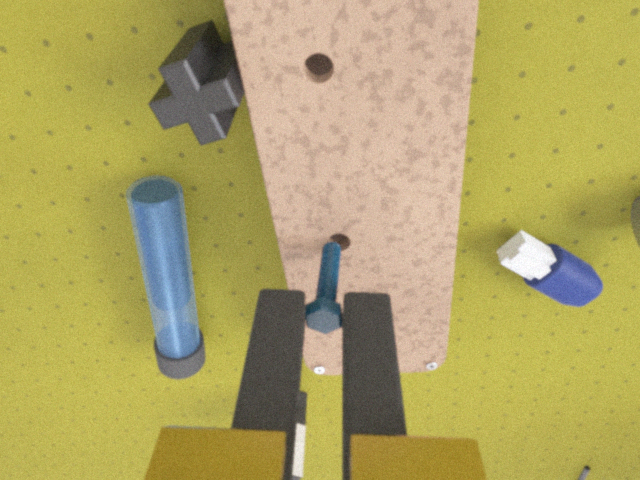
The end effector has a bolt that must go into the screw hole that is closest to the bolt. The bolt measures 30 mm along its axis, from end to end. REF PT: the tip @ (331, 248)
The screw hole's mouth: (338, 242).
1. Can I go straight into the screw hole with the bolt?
Not yet. Tilt the bolt's tail end 3° right and 3° to the far side, pivoting on its tip. Move the bolt 0.2 cm right and 0.2 cm to the near side. Then slide it straight in.

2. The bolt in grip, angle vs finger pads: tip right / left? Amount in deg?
Right, 3°

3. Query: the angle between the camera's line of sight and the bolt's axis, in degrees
39°

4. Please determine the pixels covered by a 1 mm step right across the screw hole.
3.3

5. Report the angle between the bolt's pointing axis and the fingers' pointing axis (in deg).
4°

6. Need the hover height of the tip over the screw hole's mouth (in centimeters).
0.1 cm

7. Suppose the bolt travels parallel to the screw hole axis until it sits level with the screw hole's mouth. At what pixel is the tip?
(331, 246)

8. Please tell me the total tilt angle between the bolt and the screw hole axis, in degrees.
4°
